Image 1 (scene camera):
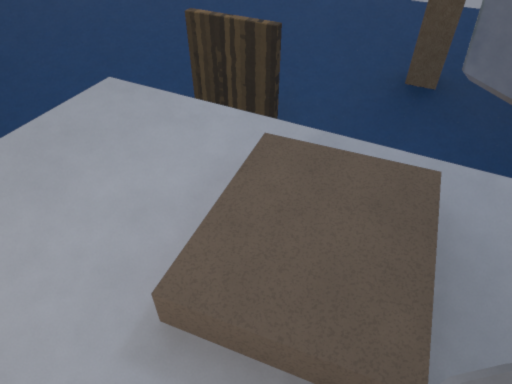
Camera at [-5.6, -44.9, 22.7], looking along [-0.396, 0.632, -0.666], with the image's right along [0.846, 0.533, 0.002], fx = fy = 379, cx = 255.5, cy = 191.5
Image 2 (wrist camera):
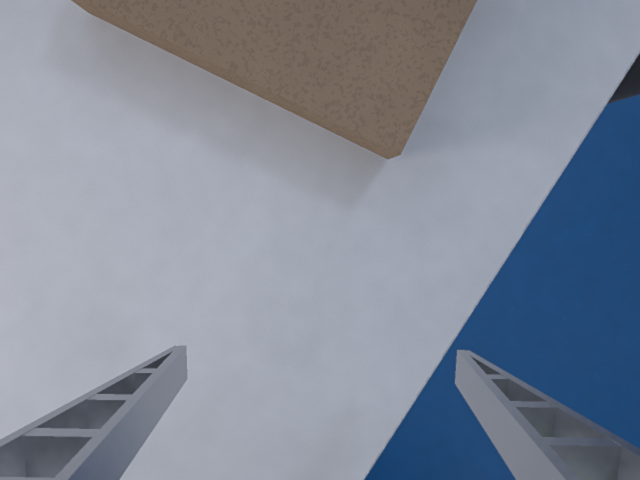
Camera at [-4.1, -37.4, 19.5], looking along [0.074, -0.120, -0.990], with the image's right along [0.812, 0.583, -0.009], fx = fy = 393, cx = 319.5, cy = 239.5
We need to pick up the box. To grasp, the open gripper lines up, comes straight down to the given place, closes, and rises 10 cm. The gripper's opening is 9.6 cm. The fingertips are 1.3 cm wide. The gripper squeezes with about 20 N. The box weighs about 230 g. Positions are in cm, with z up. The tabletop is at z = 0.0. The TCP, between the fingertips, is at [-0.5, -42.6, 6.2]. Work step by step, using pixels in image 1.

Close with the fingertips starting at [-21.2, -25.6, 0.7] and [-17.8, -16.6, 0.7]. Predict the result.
Open fingertips: [221, 191] and [303, 152]
Their height above the table: 0.7 cm
Way in: clear.
The fingers overlap it by 2.4 cm from their tips.
They meet a corner or a slope.
That's too steep for friction to hold.
Answer: It slips out as the fingers close.
